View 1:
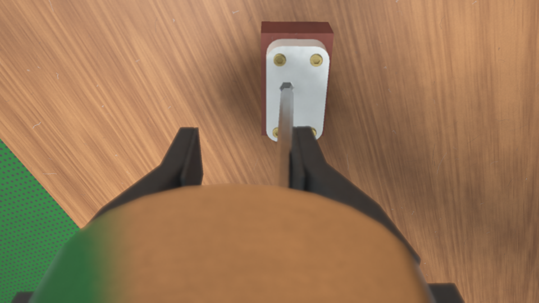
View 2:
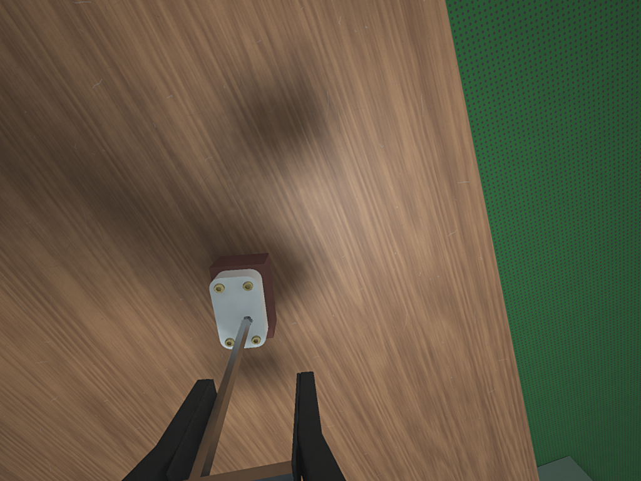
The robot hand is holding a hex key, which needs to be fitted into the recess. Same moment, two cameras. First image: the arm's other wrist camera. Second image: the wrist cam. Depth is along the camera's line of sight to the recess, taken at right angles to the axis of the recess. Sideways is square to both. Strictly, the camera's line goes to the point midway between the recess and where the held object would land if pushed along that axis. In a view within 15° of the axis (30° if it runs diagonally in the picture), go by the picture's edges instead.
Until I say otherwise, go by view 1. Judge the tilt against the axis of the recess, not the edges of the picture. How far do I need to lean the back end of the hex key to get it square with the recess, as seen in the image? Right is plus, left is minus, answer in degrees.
3°

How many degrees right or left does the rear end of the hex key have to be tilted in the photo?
3° right.

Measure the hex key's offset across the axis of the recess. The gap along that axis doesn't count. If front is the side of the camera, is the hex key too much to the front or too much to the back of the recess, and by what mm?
Too much to the back, 0.9 mm.

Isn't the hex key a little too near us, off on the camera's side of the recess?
No

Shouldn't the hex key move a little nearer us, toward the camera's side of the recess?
Yes
